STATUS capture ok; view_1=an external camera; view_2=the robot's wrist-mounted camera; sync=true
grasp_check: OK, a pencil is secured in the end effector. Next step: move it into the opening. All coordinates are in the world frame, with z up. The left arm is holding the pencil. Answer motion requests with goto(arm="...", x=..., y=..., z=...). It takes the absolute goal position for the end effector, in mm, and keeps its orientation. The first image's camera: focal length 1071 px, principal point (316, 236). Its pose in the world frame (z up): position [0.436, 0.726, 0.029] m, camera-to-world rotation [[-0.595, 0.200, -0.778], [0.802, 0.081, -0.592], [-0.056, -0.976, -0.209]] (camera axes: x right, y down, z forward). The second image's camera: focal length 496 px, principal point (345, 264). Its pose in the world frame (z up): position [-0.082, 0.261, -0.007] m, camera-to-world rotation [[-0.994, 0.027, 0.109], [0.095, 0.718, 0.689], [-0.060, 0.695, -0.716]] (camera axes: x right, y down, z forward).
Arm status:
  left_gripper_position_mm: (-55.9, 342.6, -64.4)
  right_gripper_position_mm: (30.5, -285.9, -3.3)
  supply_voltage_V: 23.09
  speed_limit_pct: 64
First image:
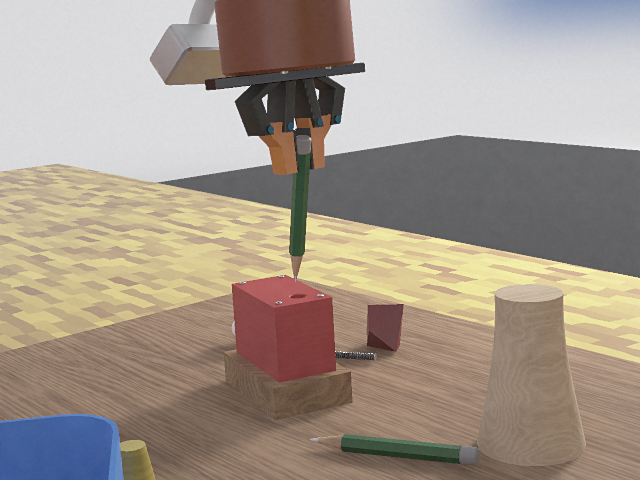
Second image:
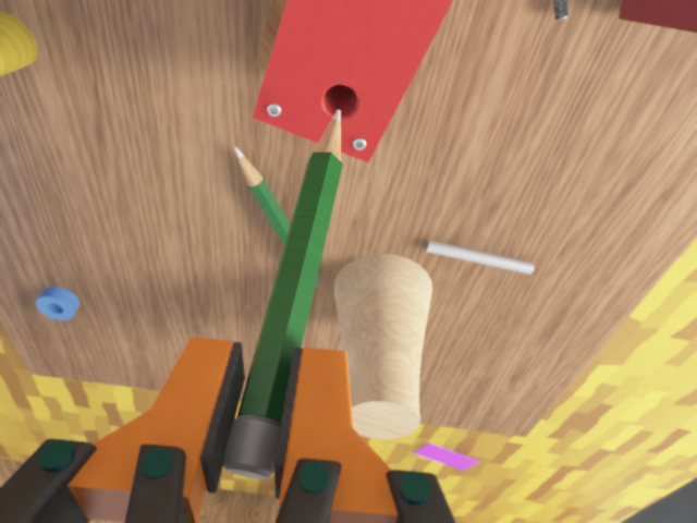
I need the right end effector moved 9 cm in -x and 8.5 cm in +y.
goto(arm="right", x=-59.5, y=-200.9, z=-3.3)
